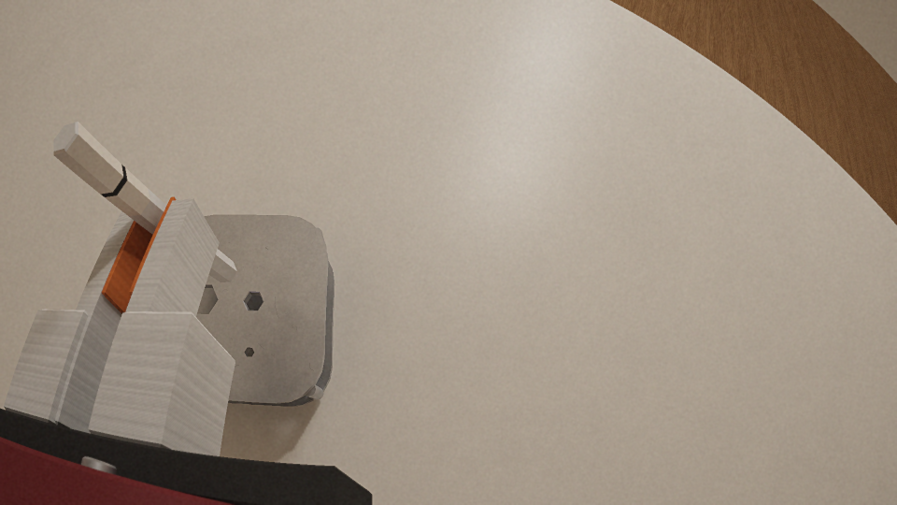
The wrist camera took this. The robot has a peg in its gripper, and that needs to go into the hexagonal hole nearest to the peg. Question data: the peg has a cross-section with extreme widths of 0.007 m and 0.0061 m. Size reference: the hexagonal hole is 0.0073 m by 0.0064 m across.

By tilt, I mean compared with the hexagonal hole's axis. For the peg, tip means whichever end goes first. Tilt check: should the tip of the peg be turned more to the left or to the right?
left
